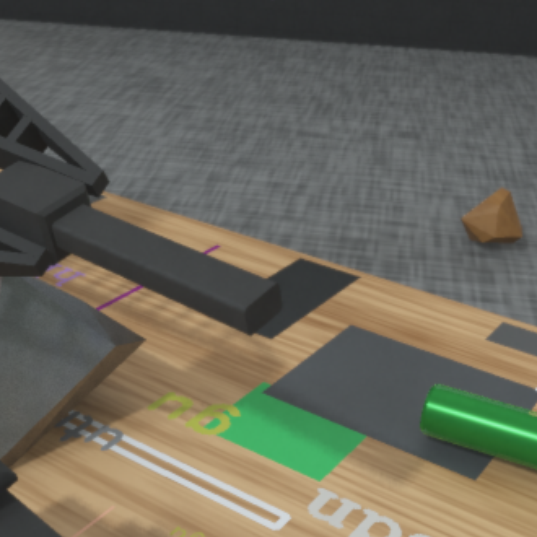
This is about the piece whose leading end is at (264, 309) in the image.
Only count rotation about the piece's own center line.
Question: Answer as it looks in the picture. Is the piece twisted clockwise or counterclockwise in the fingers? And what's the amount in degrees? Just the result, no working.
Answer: 20 degrees clockwise
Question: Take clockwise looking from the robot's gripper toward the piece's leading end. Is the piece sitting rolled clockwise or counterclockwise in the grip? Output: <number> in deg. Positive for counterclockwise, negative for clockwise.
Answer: +20
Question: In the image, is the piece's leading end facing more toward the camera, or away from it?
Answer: toward
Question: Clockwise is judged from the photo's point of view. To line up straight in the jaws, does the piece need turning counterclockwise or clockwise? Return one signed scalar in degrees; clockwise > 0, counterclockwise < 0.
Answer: -20
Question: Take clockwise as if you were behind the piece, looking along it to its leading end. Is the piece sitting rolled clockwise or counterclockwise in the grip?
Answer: counterclockwise
